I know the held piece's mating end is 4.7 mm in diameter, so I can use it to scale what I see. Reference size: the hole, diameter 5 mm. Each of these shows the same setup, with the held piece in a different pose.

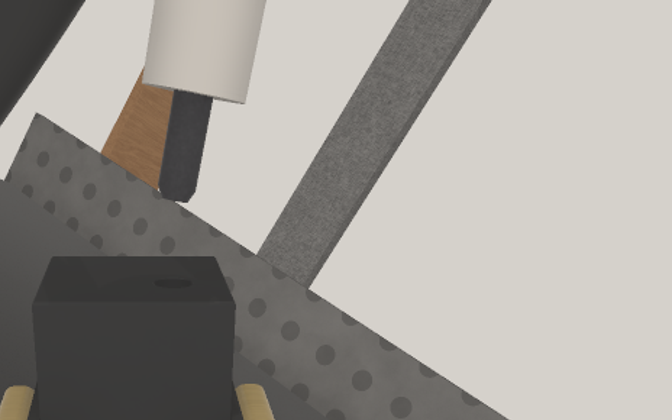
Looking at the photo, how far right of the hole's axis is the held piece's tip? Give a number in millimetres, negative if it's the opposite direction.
+0.1
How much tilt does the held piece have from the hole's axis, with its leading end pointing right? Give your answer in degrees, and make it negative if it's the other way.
-10
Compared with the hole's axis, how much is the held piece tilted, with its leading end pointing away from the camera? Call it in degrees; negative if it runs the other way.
-4
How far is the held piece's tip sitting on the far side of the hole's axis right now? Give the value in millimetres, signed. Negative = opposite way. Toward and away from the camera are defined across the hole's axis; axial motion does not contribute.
0.0
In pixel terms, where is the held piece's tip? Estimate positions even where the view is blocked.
[174, 199]
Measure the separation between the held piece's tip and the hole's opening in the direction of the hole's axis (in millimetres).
10.3

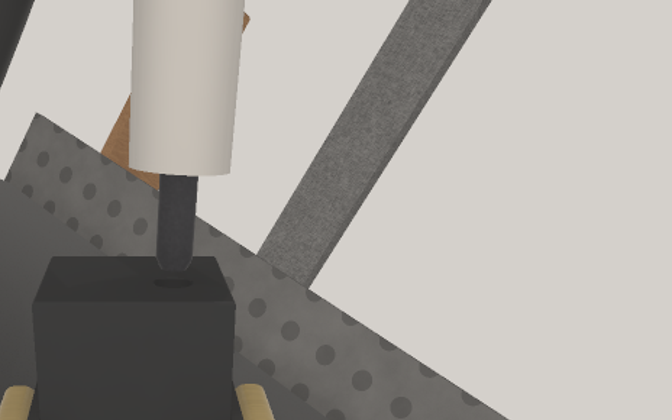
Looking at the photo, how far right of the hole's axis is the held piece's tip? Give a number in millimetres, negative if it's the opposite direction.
0.0
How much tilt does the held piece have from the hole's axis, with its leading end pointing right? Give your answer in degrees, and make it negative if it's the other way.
-3
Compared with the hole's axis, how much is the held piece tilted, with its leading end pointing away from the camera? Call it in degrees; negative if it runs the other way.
-1
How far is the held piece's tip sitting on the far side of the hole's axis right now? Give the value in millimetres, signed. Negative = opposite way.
-0.1
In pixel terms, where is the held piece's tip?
[173, 268]
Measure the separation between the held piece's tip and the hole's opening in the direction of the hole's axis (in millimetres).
1.9

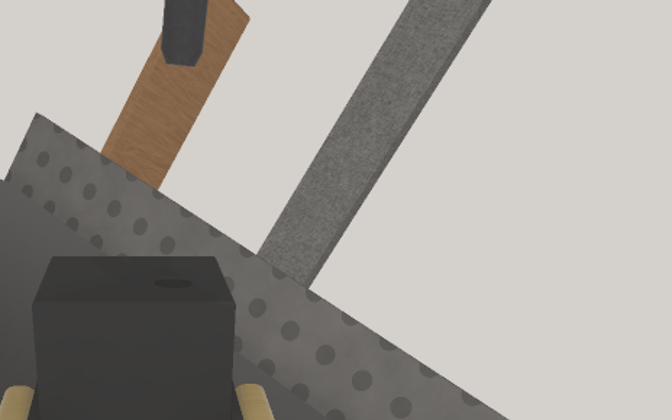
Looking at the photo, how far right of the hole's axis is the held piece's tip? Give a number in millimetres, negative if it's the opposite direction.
+0.5
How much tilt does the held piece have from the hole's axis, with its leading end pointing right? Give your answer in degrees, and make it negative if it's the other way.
-5
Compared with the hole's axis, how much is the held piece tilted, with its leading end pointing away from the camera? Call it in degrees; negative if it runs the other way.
-2
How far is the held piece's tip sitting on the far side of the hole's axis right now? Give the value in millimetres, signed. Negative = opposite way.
-1.8
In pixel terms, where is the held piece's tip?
[180, 65]
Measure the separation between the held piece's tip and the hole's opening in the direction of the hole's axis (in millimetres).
25.2

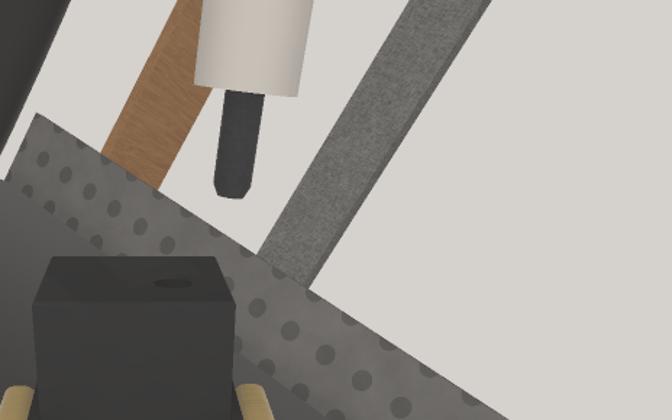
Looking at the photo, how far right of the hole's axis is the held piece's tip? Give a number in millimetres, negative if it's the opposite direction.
+7.0
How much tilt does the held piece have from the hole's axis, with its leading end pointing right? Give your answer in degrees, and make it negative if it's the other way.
-6
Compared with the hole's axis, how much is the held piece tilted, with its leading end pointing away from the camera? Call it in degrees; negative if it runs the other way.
0
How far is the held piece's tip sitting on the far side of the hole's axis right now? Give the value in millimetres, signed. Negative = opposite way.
+2.0
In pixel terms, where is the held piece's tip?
[230, 196]
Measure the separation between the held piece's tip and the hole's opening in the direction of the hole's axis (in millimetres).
10.6

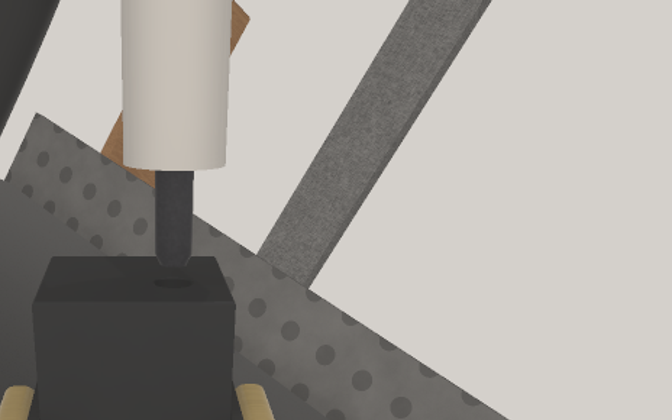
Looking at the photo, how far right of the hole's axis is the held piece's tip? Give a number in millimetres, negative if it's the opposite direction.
0.0
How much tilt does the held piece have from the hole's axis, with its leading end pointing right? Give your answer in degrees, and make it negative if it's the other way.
0
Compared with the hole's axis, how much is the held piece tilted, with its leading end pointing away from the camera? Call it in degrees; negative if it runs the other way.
0
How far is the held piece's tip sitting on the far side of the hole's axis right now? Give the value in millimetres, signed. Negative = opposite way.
0.0
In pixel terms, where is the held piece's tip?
[173, 264]
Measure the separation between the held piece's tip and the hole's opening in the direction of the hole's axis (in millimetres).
2.4
